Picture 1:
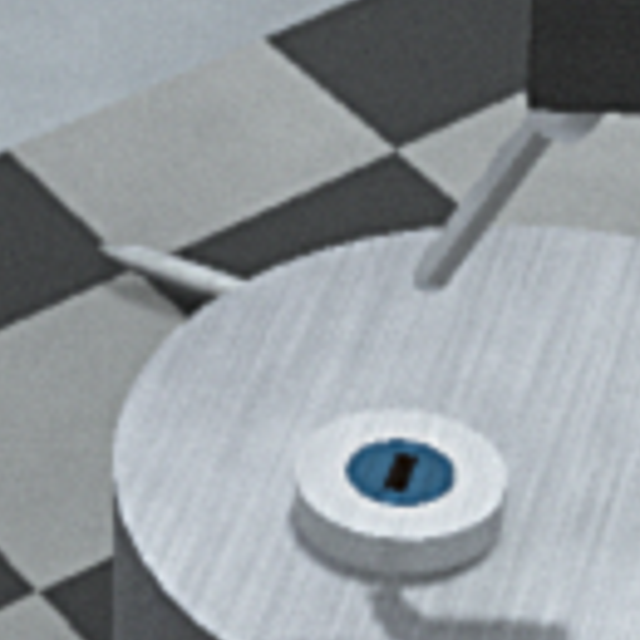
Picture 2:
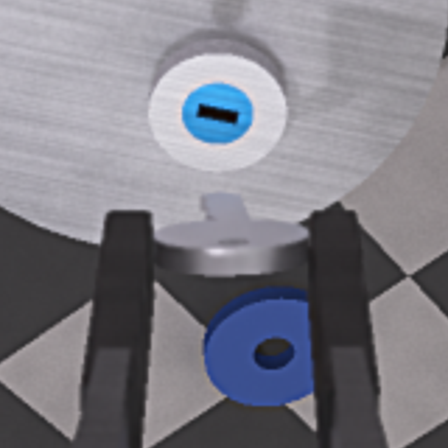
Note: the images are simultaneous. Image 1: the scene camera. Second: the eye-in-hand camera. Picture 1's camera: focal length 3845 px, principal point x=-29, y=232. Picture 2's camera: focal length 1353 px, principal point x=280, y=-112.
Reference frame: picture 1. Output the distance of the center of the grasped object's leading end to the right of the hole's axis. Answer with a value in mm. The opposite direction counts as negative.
1.2
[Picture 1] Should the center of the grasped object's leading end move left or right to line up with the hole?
left
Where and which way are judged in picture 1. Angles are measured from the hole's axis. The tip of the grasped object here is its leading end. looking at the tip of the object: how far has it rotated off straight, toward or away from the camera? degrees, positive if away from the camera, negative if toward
+3.0°
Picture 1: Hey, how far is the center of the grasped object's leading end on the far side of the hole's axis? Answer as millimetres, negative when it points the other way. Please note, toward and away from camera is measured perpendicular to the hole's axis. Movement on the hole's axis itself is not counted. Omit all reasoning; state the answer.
-0.3
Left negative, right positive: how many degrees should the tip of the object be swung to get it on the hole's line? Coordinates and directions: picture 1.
26.9°
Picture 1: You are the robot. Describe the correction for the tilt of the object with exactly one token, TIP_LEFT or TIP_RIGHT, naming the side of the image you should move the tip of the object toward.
TIP_RIGHT
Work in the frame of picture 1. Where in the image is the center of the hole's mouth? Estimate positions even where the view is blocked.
x=400, y=472
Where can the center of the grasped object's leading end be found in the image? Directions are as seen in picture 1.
x=421, y=284
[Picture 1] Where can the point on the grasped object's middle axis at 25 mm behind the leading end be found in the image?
x=535, y=128
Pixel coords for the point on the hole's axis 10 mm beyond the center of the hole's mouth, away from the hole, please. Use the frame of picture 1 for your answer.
x=404, y=403
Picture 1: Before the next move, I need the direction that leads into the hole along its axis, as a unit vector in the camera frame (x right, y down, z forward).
[0.02, 0.83, 0.56]
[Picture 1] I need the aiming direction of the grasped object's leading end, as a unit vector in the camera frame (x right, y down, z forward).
[-0.43, 0.69, 0.59]
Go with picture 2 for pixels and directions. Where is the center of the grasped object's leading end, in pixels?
x=217, y=199
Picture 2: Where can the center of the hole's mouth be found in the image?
x=217, y=113
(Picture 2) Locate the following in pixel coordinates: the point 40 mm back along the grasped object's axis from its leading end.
x=232, y=249
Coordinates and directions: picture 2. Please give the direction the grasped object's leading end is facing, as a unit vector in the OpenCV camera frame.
[-0.09, 0.06, 0.99]
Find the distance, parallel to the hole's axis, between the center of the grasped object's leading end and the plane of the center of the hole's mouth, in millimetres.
27.0 mm
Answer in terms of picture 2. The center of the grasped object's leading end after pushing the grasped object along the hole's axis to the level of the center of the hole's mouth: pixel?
x=219, y=108
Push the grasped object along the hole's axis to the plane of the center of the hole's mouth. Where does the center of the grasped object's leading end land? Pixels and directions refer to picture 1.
x=411, y=474
